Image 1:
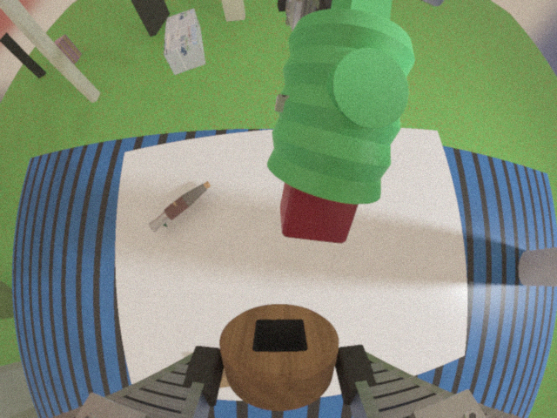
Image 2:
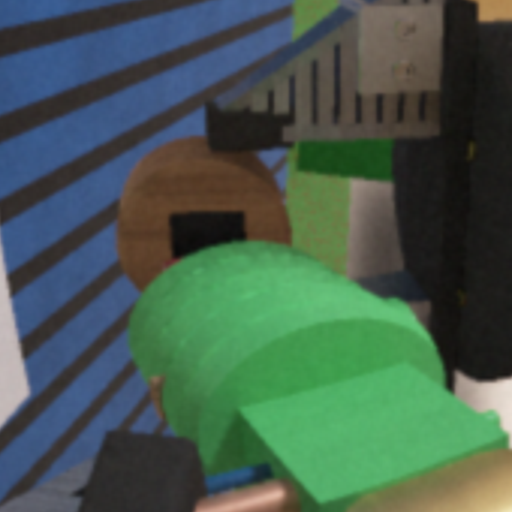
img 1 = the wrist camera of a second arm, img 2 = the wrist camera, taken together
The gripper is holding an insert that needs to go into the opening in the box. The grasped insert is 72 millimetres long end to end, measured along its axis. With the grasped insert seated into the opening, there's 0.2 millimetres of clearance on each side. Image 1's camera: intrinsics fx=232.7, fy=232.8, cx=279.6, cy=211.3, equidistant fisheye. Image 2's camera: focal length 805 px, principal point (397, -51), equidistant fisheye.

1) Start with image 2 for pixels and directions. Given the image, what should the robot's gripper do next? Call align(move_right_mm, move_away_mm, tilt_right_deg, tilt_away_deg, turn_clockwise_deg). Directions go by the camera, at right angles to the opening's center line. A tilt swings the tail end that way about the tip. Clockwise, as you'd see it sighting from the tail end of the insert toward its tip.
align(0.1, 7.2, -15, 10, 2)
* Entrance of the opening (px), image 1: (279, 334)
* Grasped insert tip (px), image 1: (310, 224)
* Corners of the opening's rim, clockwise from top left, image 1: (256, 319), (303, 318), (308, 351), (251, 351)
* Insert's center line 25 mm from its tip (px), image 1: (335, 115)
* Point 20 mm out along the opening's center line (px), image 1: (279, 272)
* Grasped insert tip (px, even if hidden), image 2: (212, 295)
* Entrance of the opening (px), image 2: (208, 245)
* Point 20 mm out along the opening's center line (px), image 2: (213, 297)
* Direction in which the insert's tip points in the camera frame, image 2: [-0.49, 0.08, 0.87]
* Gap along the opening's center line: 32 mm
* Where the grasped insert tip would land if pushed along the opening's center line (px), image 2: (205, 211)
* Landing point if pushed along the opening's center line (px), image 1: (305, 333)
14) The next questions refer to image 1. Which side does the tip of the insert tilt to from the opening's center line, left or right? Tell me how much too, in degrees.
10.7 degrees left
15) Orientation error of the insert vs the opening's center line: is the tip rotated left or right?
Left
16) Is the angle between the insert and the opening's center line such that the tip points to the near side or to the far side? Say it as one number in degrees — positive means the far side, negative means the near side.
14.4
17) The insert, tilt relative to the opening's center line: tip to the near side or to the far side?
Far side
